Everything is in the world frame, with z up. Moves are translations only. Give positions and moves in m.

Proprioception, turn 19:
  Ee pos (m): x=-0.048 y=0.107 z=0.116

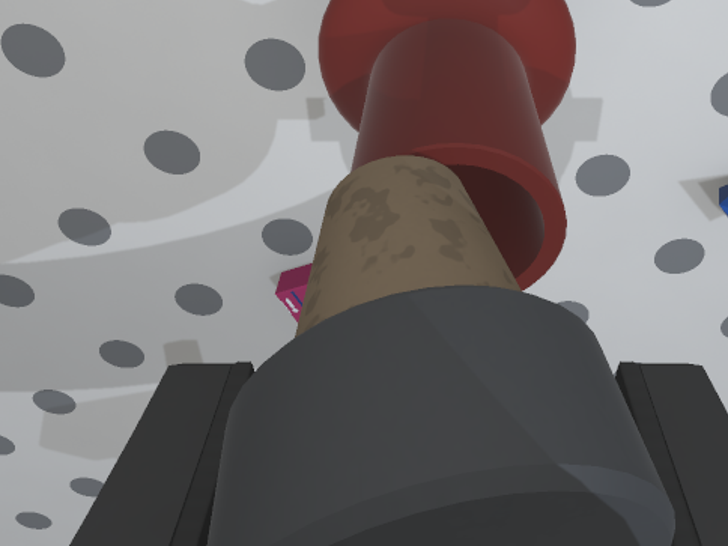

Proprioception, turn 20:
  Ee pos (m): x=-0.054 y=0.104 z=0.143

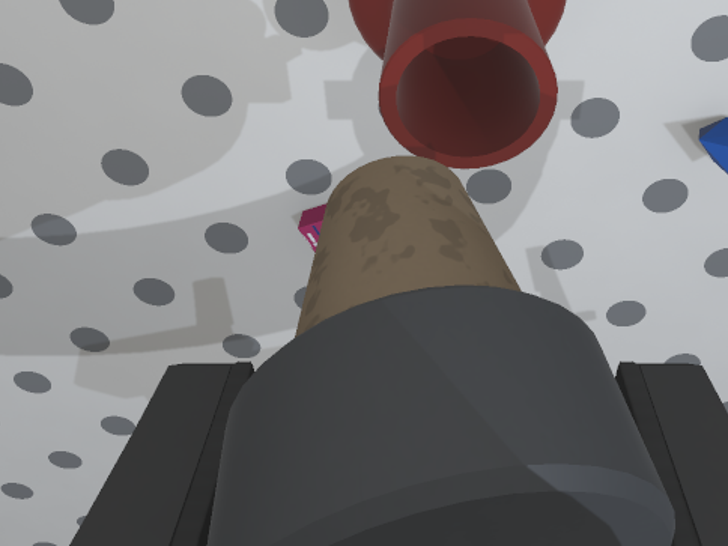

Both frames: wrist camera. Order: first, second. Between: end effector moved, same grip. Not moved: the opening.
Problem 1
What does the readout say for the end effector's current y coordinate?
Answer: 0.104
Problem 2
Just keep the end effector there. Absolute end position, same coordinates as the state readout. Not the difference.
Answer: x=-0.054 y=0.104 z=0.143
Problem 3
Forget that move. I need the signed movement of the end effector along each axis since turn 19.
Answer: x=-0.006 y=-0.003 z=0.027
